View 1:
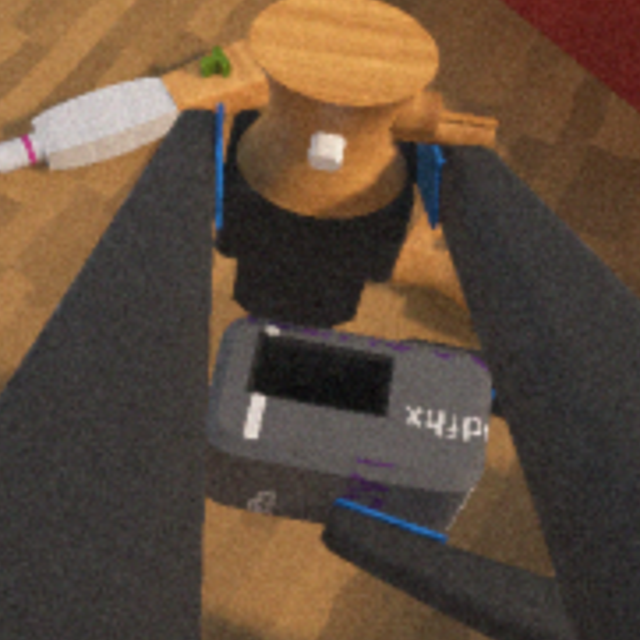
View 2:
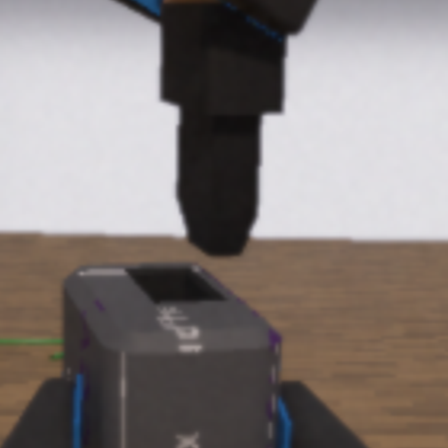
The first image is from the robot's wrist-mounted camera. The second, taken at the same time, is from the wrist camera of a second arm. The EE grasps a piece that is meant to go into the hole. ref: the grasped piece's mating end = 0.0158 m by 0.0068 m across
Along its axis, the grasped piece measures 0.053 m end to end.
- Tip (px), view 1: (292, 310)
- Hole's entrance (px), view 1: (321, 374)
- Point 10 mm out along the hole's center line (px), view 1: (330, 338)
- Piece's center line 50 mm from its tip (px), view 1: (341, 65)
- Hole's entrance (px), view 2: (172, 283)
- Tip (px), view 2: (213, 249)
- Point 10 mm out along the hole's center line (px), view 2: (175, 208)
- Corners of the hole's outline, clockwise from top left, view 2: (129, 269), (185, 267), (220, 299), (158, 301)
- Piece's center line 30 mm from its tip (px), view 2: (221, 28)
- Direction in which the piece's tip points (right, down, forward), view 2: [-0.03, 0.99, 0.14]
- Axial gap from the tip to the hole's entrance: 3.3 mm
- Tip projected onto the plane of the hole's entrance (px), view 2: (213, 272)
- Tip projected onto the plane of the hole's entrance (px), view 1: (289, 322)
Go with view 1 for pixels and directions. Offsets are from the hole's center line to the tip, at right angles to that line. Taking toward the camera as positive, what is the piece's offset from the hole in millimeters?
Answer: -6.9 mm
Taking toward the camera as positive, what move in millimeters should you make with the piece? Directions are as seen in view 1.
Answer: 6.9 mm
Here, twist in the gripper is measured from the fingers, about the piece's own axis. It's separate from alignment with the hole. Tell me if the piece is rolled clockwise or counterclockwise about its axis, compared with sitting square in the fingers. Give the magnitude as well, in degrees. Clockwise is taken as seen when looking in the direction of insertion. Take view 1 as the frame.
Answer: Clockwise, 9 deg
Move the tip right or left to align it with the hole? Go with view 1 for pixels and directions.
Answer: Right
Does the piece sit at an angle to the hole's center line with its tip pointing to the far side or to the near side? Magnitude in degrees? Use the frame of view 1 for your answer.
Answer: 0 deg
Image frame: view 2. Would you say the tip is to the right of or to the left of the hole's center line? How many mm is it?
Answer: Right, 5.3 mm
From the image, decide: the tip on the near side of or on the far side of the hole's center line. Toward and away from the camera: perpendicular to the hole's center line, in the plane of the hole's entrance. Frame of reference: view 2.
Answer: Far side
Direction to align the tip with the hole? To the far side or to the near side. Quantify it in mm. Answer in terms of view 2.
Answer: Near side, 7.2 mm
